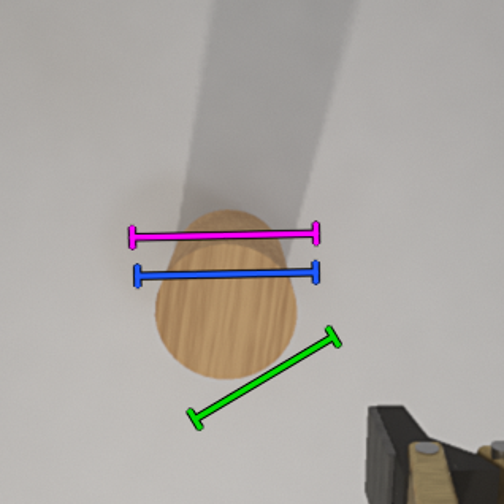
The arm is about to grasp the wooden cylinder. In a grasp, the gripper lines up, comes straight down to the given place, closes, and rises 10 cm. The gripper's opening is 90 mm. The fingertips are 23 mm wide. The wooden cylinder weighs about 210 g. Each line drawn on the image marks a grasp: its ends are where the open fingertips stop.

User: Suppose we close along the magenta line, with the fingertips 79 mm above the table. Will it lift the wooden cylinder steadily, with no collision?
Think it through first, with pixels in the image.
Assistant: Open fingertips: (132, 237) and (316, 233)
Way in: clear.
The fingers overlap it by 18 mm from their tips.
They meet a corner or a slope.
That's too steep for friction to hold.
Answer: No.
